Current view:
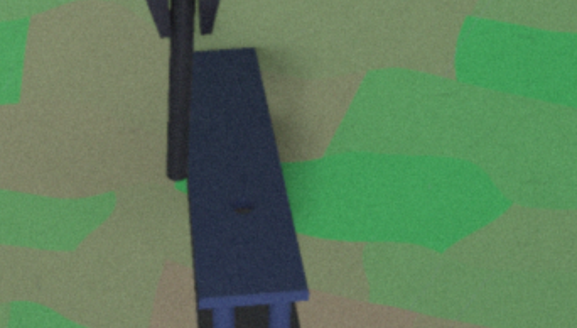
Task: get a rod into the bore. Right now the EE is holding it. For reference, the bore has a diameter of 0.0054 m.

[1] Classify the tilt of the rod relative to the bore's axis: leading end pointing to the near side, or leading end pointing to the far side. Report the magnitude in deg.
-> 2° to the far side
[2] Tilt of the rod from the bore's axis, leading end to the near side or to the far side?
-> far side
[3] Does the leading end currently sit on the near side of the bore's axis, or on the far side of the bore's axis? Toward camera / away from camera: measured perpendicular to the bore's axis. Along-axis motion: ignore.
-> far side
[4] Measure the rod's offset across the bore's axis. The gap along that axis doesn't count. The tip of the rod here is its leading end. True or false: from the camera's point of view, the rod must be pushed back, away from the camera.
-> False
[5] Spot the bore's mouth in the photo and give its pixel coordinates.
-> (242, 206)
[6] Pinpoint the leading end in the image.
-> (176, 176)
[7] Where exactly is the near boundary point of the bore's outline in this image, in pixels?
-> (243, 214)
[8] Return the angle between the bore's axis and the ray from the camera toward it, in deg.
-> 46
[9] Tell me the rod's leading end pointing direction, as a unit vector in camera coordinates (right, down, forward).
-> [-0.03, 0.80, 0.60]
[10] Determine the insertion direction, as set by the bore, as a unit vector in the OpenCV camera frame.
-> [0.05, 0.82, 0.57]
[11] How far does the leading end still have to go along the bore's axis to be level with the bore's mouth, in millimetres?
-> 8.6 mm
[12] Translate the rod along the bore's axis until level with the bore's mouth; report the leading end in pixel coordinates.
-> (178, 202)
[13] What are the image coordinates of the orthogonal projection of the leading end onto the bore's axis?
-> (242, 179)
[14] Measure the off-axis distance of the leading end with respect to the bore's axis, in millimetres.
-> 15.7
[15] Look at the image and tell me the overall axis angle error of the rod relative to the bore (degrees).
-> 6
